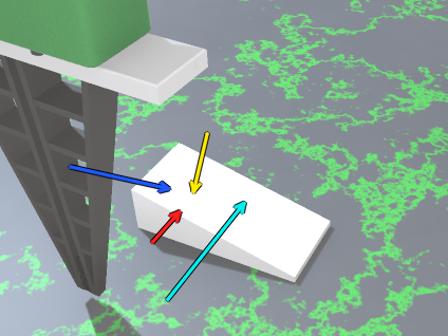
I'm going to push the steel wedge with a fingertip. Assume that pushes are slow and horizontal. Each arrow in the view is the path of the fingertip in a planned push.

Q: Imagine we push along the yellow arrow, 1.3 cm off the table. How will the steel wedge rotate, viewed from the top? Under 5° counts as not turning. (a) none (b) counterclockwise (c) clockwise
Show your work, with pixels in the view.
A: The push goes from (207, 133) to (193, 191).
In the view, it goes mostly down.
The center of mass is at (214, 207). Projected to the push's height, it's at (213, 198).
The push's line passes left of the center of mass.
Pushing down, left of the center of mass, turns it counterclockwise.
Answer: b
